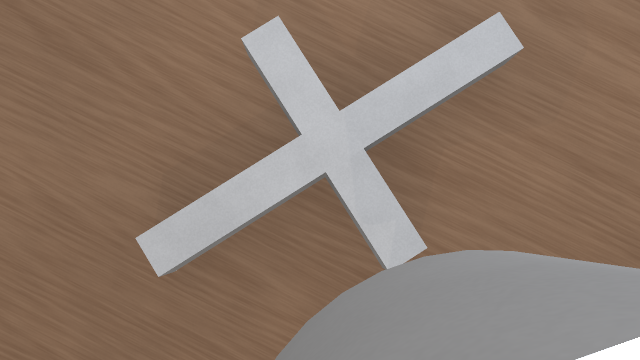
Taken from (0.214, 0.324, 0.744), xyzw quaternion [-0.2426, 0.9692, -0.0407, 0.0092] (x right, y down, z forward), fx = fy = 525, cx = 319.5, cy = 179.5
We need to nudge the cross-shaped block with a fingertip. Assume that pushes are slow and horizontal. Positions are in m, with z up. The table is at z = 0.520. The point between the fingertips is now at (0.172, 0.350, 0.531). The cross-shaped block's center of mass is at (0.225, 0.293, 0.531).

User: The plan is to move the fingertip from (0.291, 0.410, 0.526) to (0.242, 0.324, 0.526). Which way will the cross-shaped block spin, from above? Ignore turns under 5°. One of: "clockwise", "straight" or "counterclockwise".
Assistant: straight
